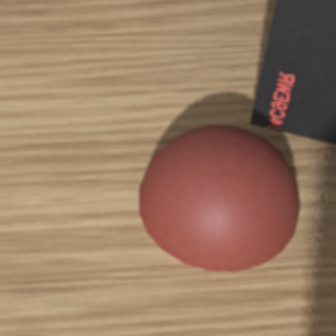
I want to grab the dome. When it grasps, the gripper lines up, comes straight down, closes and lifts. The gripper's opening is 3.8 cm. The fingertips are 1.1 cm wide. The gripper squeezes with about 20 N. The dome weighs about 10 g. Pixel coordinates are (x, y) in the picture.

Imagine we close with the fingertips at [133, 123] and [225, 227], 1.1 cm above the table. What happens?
A finger hits the dome on the way in.
